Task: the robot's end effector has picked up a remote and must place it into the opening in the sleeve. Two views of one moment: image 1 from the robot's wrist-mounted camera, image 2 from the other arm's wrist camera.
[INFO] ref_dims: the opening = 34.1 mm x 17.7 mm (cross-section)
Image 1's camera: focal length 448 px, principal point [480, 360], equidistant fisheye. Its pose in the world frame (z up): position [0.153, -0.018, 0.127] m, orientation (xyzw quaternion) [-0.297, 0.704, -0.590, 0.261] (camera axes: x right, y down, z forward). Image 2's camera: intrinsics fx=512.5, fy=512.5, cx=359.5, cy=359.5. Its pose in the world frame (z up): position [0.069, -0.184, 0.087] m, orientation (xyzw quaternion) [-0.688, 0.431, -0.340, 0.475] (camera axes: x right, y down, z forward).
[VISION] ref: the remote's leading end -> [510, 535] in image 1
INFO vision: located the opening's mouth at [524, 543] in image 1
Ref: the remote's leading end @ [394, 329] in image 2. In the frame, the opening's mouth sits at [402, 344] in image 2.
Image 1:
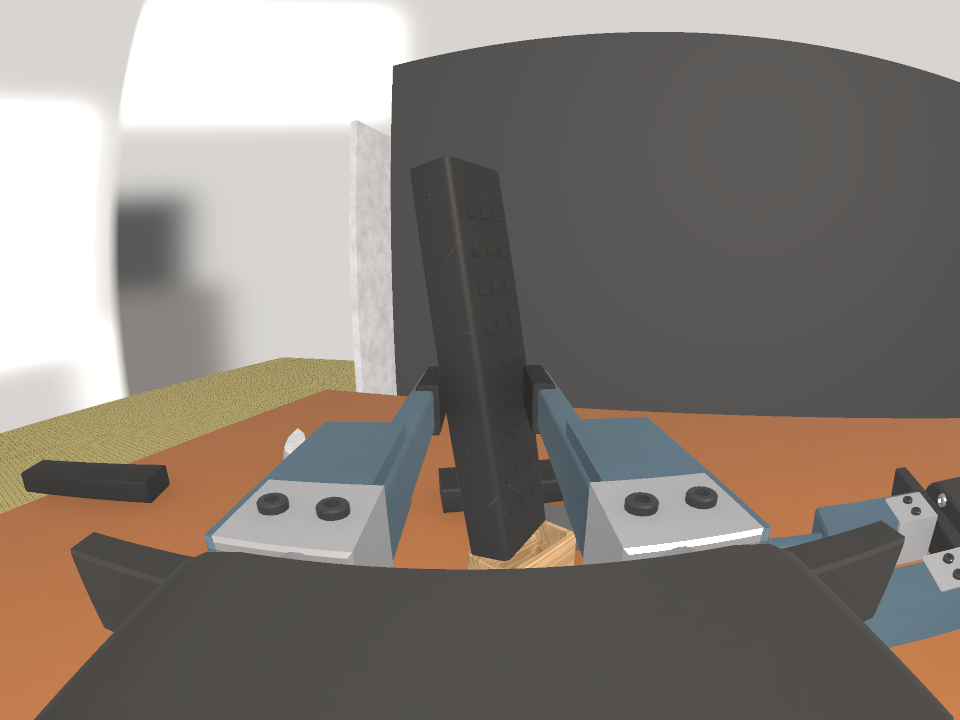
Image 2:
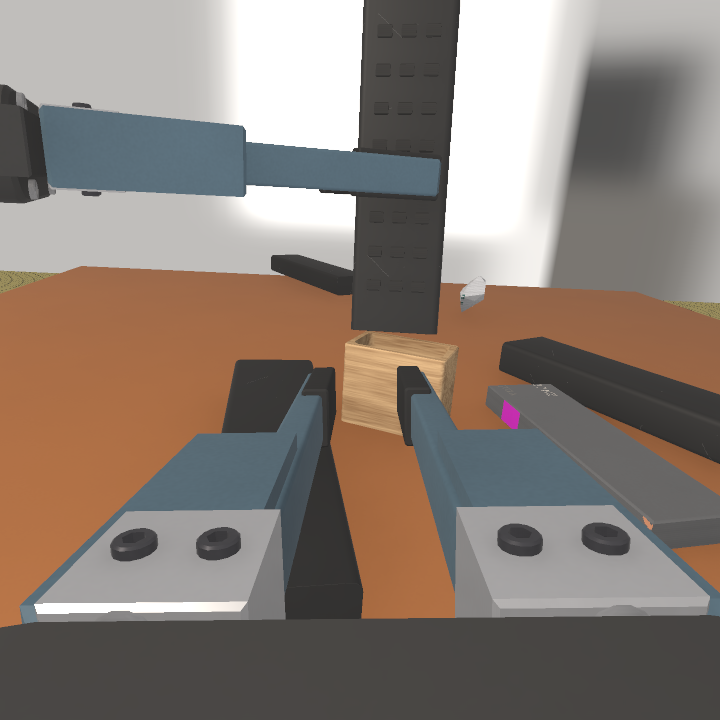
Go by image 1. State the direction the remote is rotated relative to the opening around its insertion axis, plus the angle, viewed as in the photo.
counterclockwise, 15°
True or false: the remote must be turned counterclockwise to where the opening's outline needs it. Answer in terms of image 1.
False
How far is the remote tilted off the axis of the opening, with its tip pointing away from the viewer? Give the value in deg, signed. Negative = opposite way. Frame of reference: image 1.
-1
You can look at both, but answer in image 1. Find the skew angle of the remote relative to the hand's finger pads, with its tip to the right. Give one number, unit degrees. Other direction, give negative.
7
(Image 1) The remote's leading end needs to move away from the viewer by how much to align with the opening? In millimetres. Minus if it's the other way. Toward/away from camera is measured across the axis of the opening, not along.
1.5
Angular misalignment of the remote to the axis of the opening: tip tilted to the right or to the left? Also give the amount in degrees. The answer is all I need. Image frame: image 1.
Right, 8°
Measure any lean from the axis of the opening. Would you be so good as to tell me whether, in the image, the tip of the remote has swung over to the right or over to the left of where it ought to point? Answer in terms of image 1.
It has swung 8° over to the right.
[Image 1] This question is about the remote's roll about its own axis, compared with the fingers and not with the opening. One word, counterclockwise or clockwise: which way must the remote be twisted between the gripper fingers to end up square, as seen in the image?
counterclockwise
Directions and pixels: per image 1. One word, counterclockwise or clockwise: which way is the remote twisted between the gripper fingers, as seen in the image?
clockwise
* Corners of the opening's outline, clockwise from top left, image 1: [474, 552], [535, 519], [569, 533], [510, 572]
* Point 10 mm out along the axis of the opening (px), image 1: [524, 520]
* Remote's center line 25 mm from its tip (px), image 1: [501, 474]
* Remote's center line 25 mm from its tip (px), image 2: [398, 263]
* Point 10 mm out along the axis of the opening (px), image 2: [404, 319]
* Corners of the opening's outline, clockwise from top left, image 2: [352, 342], [370, 332], [452, 346], [440, 358]
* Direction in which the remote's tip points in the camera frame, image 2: [-0.04, 0.98, 0.19]
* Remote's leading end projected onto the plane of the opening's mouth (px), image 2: [393, 340]
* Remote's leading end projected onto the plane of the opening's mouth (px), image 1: [510, 545]
